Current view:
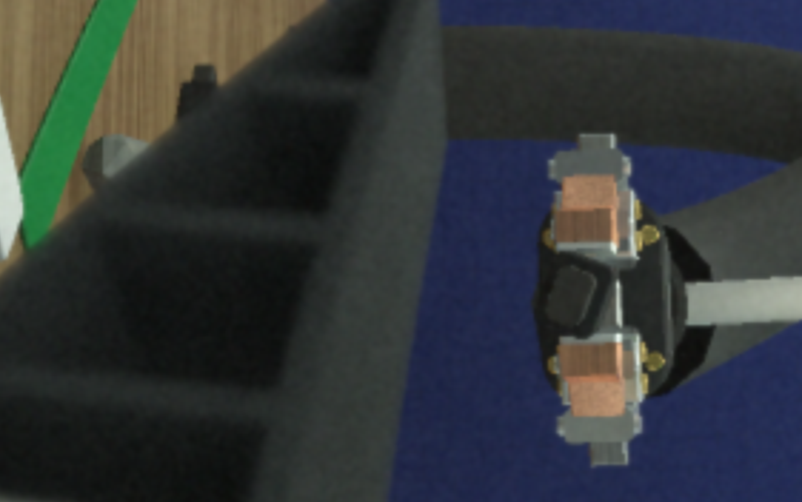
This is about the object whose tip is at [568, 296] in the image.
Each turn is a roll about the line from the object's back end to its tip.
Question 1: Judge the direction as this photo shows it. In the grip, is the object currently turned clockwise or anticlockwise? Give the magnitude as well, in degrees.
clockwise, 23 degrees

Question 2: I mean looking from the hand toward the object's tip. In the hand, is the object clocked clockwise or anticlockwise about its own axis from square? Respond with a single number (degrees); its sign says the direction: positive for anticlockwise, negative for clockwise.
23

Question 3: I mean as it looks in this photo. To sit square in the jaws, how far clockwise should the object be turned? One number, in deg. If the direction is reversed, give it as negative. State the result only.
-23

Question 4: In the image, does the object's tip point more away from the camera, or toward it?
toward
